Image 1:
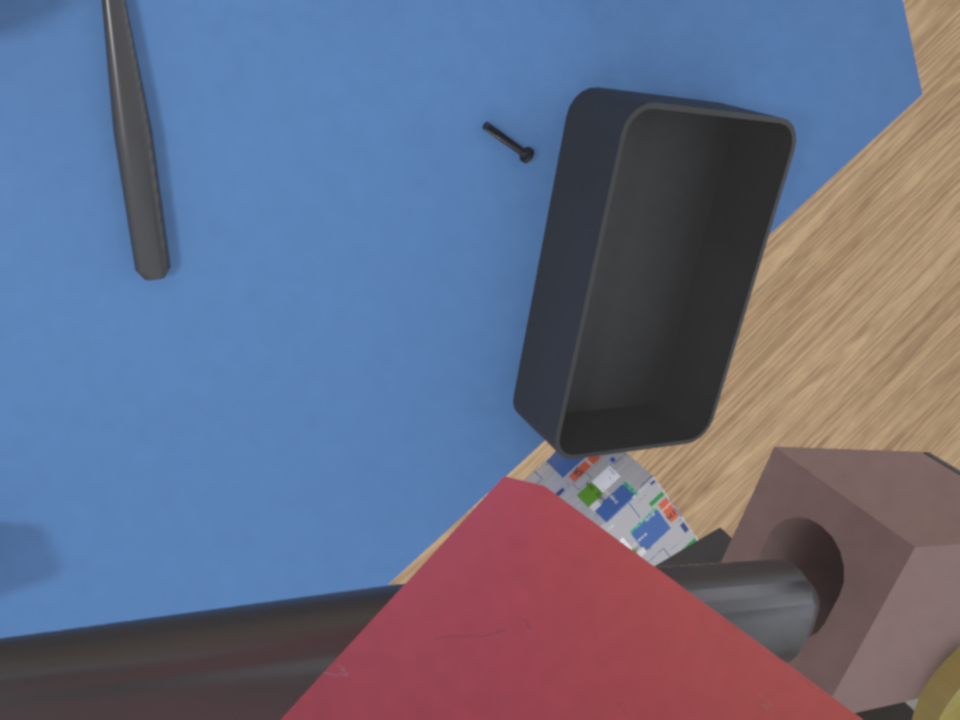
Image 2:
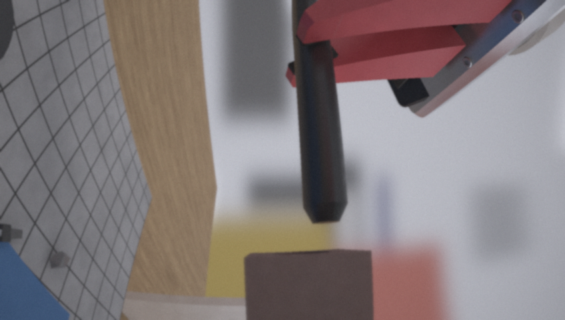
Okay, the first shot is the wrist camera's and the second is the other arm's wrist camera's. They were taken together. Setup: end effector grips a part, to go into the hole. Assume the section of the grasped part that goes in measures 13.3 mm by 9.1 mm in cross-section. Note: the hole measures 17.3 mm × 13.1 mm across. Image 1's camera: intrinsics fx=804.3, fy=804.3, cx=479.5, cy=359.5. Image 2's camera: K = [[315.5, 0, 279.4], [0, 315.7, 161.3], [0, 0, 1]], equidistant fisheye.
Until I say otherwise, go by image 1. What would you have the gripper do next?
Twist the part 10° clockwise, as seen from its back end. Move the part 4.0 mm toward the top of the picture and 4.8 mm away from the viewer. Then push it straight in.
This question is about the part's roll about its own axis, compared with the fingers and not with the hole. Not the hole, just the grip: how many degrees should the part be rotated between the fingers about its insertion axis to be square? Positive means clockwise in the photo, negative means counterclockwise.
6°
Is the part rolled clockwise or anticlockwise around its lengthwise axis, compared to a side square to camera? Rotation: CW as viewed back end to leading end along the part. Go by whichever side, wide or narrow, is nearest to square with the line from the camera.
Clockwise
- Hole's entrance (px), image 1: (795, 577)
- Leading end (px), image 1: (798, 608)
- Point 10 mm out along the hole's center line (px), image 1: (745, 582)
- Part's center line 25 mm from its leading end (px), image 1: (651, 625)
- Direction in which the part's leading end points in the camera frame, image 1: [0.86, 0.08, 0.50]
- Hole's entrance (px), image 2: (300, 252)
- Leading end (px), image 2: (325, 222)
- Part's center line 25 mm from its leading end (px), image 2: (318, 121)
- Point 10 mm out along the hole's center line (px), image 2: (298, 209)
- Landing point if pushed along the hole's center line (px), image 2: (327, 251)
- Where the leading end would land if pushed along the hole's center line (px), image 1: (831, 604)
